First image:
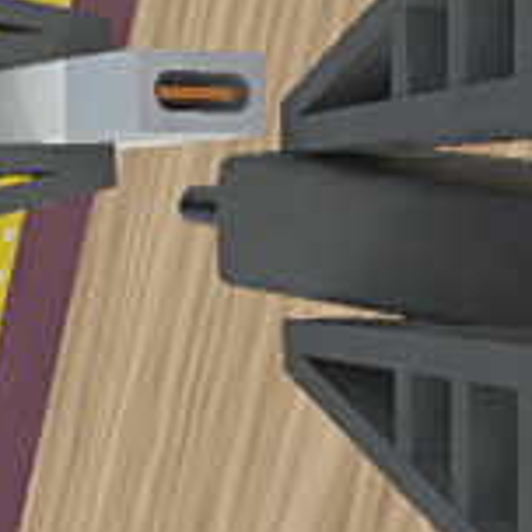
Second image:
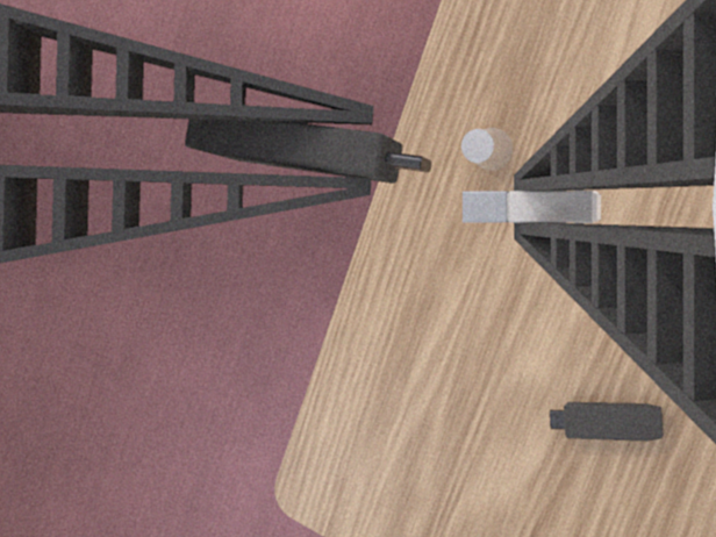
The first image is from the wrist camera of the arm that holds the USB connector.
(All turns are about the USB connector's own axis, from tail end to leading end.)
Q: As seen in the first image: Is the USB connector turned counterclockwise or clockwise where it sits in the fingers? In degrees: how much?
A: Counterclockwise, 4°
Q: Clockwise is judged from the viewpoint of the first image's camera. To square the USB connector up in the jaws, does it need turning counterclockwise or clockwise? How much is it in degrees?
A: Clockwise, 4°
